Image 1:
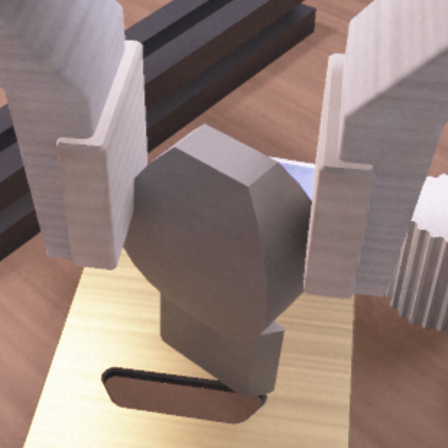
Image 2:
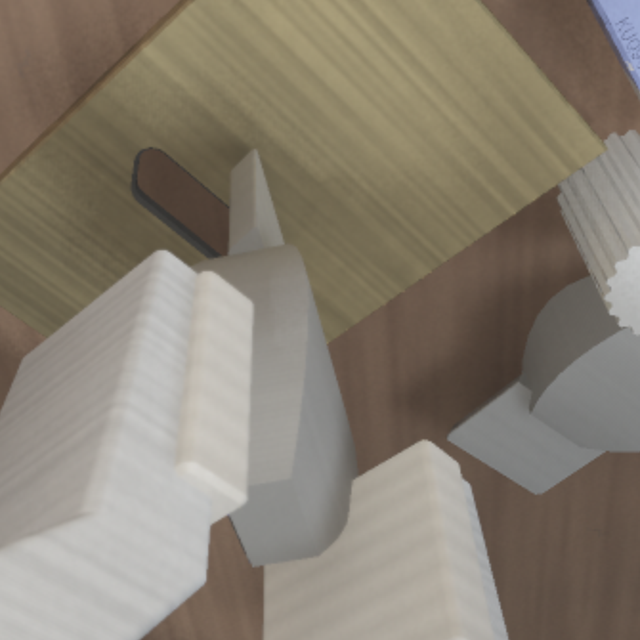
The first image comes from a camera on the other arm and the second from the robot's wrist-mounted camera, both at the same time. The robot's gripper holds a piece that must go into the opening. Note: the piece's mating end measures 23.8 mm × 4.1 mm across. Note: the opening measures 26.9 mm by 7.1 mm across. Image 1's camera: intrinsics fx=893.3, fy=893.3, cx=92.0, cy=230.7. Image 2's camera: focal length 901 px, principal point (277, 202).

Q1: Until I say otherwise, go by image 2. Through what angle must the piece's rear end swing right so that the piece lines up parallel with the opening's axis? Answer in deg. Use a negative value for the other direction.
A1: -2

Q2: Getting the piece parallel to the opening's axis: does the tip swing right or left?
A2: right

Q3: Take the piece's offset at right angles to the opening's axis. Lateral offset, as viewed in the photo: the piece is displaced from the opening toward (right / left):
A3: Right

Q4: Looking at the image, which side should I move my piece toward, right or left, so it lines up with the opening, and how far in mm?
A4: Left, 7 mm

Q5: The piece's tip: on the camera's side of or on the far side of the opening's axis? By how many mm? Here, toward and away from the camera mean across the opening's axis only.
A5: camera's side, 2 mm

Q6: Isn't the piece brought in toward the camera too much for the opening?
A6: Yes

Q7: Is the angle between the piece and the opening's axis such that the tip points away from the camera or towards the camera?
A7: towards

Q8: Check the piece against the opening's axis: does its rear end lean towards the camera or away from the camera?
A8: away

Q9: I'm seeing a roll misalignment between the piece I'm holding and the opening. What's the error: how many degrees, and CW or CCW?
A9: 30° CW

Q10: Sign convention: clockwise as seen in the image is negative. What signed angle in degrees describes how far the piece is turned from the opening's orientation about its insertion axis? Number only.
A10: -30
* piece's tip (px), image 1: (209, 361)
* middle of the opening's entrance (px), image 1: (180, 395)
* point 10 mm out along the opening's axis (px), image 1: (179, 357)
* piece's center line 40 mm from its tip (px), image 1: (223, 185)
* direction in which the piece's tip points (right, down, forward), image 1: [0.04, 0.71, 0.70]
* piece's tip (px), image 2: (262, 221)
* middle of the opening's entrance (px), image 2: (208, 224)
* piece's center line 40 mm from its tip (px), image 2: (269, 473)
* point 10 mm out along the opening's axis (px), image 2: (203, 270)
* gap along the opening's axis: 2 mm
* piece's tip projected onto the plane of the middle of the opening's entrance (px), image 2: (262, 214)
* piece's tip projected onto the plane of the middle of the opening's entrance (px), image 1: (209, 367)
